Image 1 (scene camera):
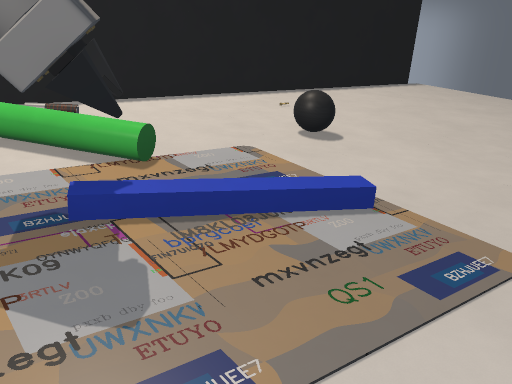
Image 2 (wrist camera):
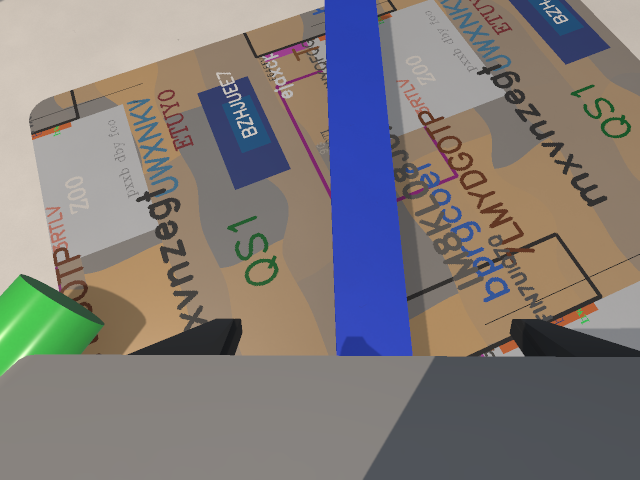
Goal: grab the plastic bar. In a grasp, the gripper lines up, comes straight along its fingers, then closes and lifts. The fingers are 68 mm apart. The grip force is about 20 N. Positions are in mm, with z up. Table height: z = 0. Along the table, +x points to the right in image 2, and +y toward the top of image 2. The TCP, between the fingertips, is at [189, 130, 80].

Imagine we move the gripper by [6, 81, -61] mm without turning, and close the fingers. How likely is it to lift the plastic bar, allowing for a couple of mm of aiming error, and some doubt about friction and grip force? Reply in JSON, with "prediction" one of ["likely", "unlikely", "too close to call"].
{"prediction": "too close to call"}
